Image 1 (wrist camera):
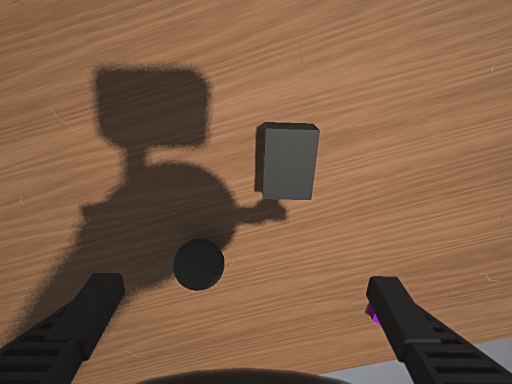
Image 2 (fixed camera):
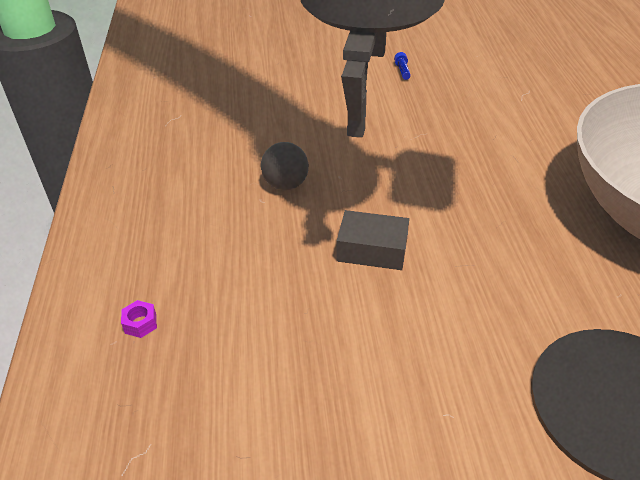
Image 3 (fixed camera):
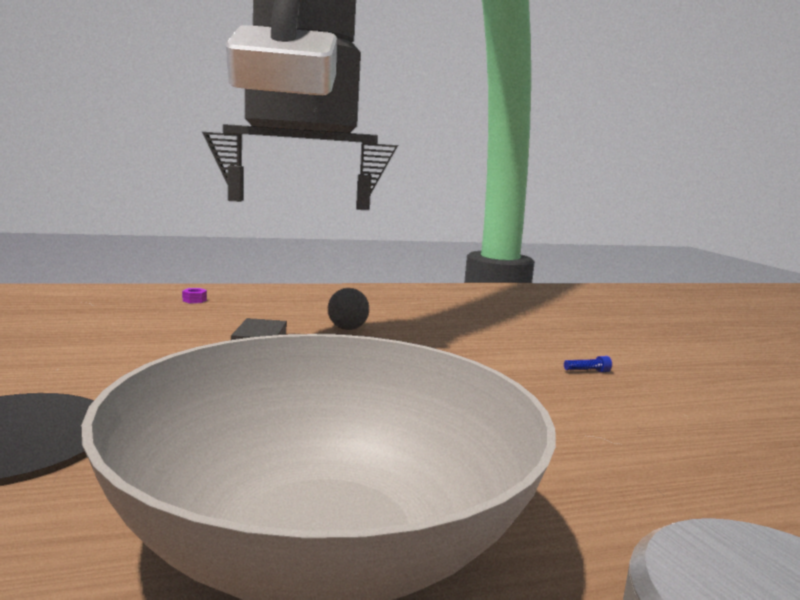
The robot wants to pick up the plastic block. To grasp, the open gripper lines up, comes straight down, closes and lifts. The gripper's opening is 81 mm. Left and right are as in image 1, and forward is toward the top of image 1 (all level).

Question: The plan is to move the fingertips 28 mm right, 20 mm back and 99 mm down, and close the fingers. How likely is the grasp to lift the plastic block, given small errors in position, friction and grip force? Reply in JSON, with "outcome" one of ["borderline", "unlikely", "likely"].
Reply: {"outcome": "unlikely"}

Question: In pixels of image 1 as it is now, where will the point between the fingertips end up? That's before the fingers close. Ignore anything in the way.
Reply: (290, 203)

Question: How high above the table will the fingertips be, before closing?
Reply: 11 mm
